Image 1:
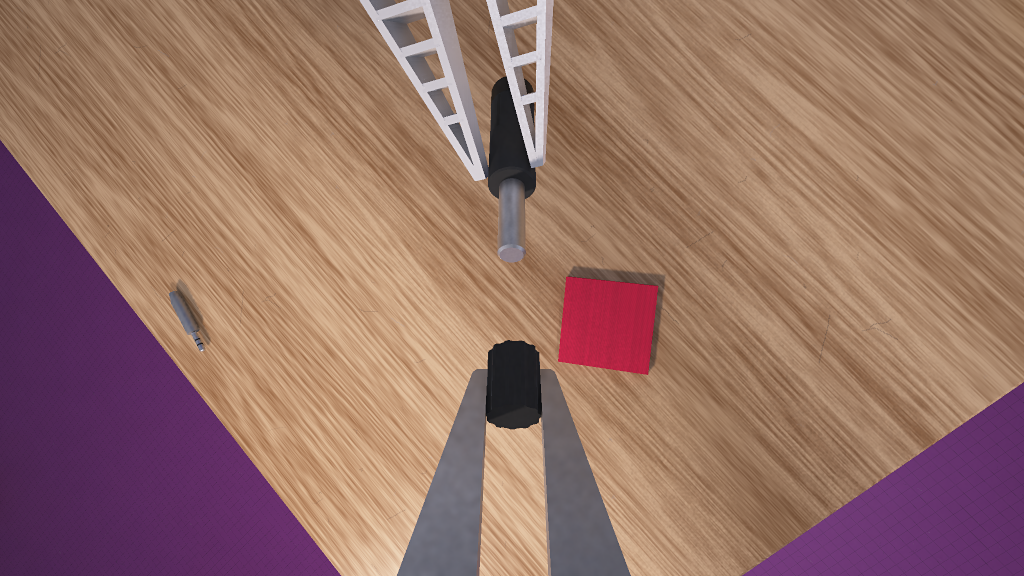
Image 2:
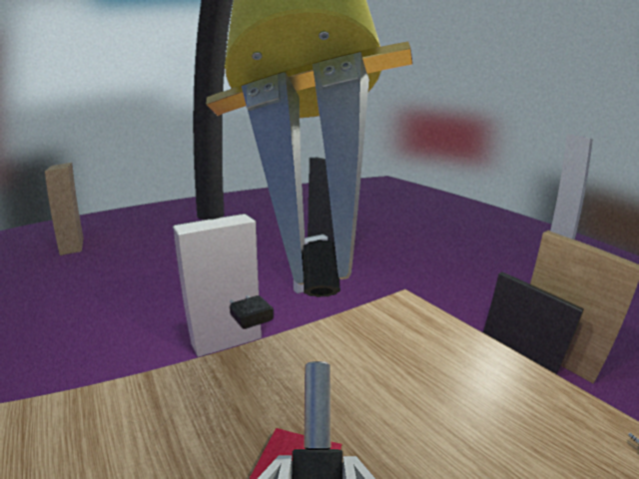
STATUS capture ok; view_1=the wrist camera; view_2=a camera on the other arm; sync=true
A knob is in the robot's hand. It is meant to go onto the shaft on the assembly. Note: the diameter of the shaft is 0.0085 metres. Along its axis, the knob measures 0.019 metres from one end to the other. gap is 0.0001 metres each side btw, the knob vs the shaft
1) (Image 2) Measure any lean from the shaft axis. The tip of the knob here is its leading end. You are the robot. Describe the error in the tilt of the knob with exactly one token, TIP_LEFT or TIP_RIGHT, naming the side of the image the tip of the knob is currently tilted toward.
TIP_RIGHT
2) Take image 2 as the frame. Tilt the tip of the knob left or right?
Left
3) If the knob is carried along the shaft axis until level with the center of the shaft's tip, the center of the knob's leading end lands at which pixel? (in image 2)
(321, 367)
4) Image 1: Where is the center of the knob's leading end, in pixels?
(513, 354)
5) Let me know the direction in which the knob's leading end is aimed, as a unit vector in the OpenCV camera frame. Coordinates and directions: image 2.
[0.03, 0.89, -0.45]
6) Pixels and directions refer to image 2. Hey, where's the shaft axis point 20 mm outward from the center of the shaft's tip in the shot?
(317, 308)
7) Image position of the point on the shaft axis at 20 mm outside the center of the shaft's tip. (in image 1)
(511, 311)
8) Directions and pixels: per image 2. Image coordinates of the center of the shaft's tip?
(317, 363)
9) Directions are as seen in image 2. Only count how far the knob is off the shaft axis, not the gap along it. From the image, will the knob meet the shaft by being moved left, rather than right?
Yes
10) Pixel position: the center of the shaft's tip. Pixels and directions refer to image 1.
(511, 255)
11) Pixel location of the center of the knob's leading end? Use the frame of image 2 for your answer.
(321, 291)
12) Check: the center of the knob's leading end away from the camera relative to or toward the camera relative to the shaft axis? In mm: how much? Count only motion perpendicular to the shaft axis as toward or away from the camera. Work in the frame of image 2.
Away, 7 mm
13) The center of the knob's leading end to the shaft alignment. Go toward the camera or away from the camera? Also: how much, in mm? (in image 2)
Toward, 7 mm
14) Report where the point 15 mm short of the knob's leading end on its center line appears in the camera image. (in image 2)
(320, 256)
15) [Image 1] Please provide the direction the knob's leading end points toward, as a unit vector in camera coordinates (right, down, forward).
[0.00, -0.77, 0.64]
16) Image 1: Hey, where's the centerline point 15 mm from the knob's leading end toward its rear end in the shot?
(513, 403)
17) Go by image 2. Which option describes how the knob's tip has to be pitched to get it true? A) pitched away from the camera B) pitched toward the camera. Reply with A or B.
B
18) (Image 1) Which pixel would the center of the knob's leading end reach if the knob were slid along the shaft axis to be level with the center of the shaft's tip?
(514, 269)
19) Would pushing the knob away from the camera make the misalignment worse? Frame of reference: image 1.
Yes
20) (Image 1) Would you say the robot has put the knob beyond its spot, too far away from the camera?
Yes
